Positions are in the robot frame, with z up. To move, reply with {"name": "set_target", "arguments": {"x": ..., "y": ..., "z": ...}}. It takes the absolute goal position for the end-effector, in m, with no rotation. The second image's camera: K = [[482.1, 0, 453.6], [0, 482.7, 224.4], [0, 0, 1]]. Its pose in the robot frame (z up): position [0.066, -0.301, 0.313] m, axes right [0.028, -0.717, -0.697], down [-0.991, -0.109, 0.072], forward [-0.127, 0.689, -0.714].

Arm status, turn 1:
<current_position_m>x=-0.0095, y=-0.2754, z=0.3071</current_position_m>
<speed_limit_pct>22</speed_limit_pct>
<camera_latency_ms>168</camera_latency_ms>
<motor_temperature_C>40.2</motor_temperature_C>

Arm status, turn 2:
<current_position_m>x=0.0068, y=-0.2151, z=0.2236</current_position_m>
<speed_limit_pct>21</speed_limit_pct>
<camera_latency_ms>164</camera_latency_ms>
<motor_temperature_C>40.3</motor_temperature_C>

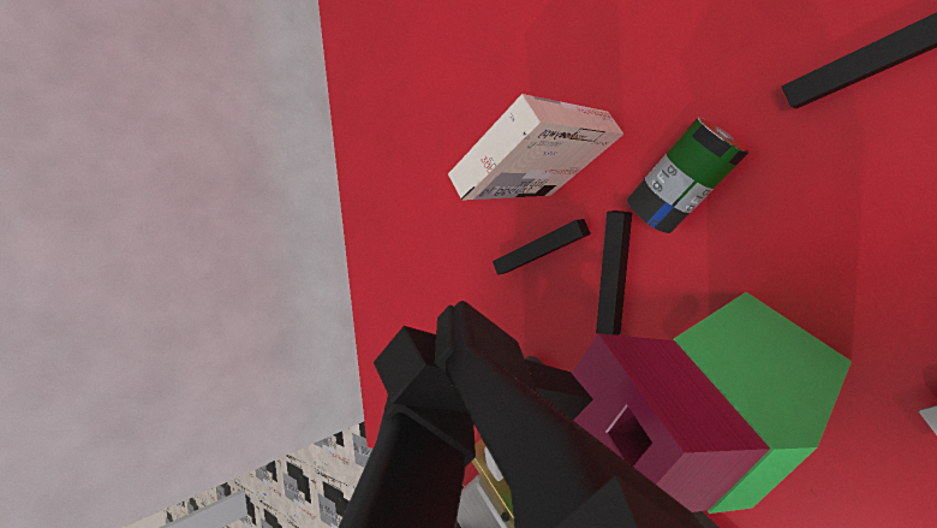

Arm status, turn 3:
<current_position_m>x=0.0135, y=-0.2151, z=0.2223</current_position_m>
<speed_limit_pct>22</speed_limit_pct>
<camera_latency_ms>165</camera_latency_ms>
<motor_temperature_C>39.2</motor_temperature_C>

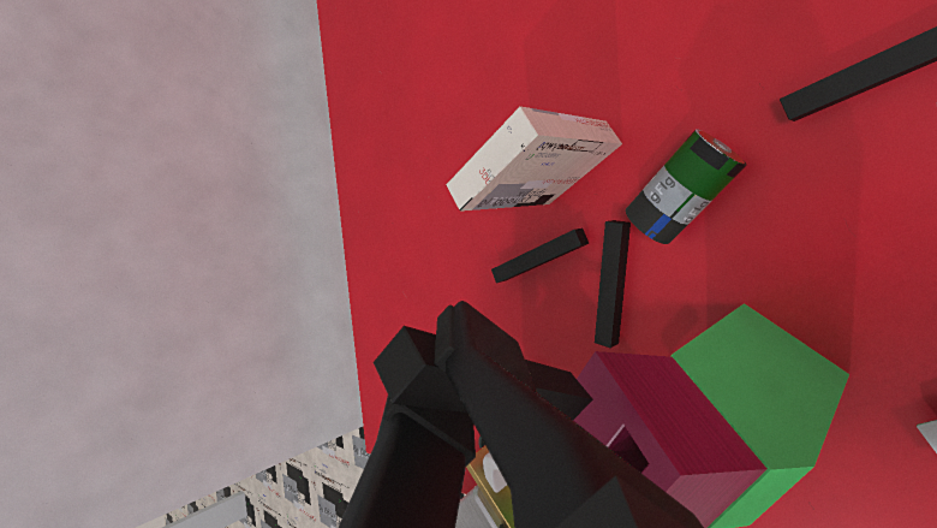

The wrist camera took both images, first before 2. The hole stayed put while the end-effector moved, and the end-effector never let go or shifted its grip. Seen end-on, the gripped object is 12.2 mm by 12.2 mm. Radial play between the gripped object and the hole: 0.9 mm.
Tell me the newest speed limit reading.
22%
